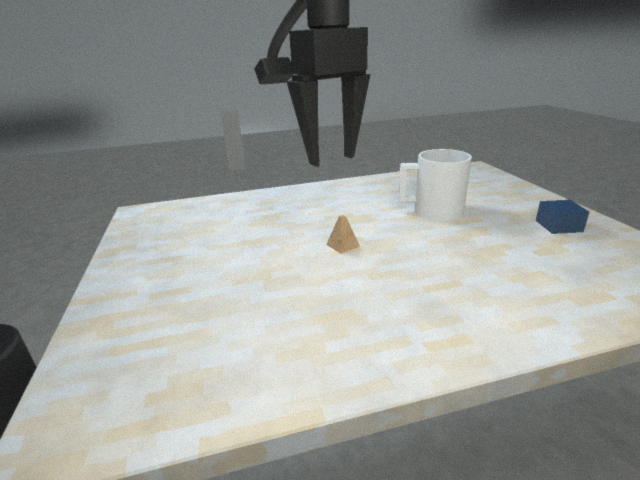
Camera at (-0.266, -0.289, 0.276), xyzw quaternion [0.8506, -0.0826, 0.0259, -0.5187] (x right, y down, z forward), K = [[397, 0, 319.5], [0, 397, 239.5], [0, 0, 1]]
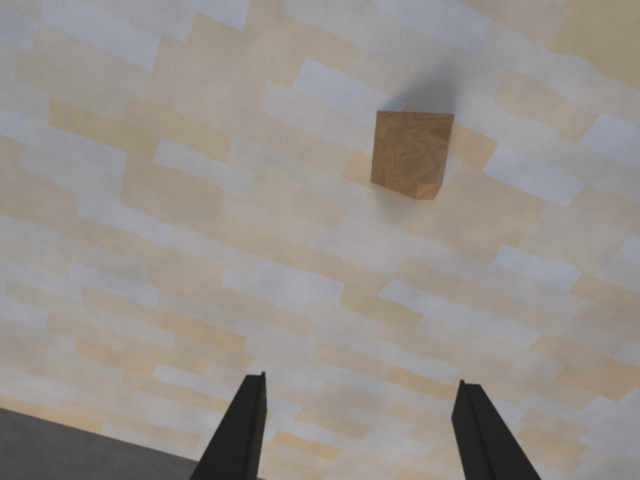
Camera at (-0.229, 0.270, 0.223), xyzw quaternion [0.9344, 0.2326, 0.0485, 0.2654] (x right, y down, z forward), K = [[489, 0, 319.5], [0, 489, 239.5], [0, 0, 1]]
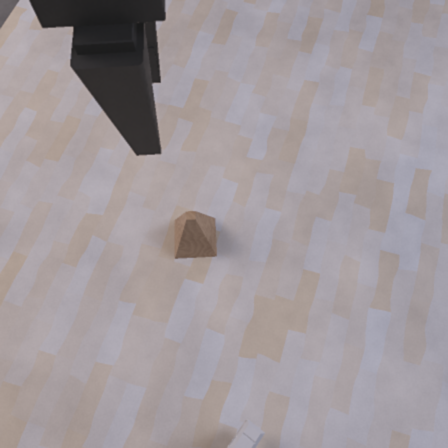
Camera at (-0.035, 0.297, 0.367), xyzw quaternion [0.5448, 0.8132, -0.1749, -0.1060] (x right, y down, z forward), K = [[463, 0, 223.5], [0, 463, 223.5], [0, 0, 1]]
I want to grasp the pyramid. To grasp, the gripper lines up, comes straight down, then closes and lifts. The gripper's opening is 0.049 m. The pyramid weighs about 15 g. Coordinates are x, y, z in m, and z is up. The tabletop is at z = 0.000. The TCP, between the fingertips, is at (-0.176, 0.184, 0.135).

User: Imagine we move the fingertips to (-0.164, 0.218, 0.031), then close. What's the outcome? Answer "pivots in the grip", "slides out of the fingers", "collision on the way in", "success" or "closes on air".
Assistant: success

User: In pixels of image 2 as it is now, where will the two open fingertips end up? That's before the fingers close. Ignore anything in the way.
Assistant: (359, 155) and (477, 159)

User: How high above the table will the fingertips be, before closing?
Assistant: 0.031 m

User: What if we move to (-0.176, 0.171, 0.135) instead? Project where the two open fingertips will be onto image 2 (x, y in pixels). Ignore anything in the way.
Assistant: (247, 419) and (427, 426)

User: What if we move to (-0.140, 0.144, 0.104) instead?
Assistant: (322, 425) and (455, 431)
